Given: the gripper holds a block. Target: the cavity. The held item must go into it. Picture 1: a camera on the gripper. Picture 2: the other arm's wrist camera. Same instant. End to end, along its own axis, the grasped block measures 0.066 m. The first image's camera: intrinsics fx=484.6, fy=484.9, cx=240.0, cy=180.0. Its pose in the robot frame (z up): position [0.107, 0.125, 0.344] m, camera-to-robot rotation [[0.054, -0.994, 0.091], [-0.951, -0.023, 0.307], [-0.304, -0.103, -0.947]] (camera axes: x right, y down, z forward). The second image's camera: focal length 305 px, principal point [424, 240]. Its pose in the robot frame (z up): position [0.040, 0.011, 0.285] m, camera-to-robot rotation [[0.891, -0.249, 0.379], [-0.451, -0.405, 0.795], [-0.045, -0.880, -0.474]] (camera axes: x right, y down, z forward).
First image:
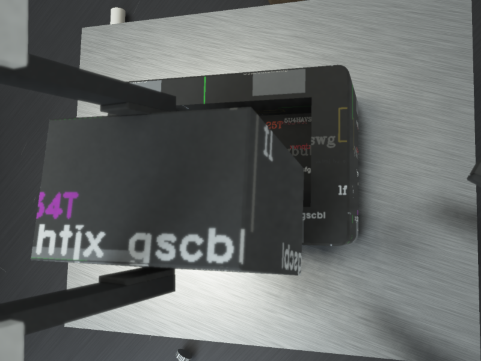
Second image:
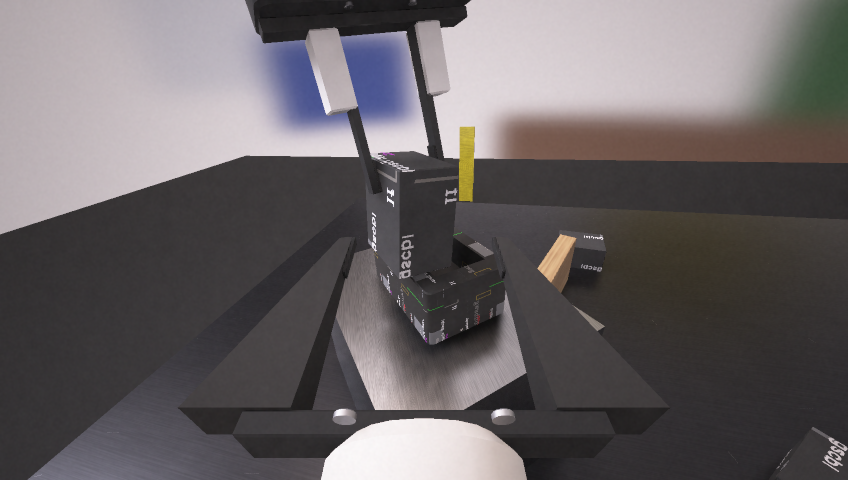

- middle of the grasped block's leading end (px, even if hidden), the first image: [227, 220]
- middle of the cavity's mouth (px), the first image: [233, 153]
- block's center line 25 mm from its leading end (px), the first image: [200, 210]
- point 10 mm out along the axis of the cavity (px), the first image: [224, 149]
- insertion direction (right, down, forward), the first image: [0.30, 0.10, 0.95]
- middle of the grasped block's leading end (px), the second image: [406, 254]
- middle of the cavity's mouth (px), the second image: [438, 249]
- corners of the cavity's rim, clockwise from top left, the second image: [397, 240], [440, 228], [484, 259], [435, 277]
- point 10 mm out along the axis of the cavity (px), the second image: [437, 237]
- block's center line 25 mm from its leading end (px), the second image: [407, 221]
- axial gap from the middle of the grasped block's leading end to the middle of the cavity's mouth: 0.0034 m
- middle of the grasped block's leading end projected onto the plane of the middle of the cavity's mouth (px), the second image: [407, 258]
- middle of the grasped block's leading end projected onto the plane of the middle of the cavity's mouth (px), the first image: [230, 220]

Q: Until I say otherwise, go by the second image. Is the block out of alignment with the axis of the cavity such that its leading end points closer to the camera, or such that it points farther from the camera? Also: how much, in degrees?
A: 3° closer

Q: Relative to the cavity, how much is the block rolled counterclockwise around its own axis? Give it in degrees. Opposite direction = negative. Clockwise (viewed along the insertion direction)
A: 0

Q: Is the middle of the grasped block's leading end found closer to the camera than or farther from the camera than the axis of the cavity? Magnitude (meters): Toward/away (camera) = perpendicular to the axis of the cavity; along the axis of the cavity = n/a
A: 0.0109 m closer

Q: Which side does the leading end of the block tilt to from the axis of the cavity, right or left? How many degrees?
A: 5° left

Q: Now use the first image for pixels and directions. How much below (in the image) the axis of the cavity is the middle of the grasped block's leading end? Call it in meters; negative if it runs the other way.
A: +0.0247

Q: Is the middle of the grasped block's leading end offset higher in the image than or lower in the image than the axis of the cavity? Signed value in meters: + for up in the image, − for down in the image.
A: -0.0247

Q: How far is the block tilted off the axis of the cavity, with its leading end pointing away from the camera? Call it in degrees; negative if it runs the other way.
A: -2

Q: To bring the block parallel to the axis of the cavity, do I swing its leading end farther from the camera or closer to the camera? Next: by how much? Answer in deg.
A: 2° farther
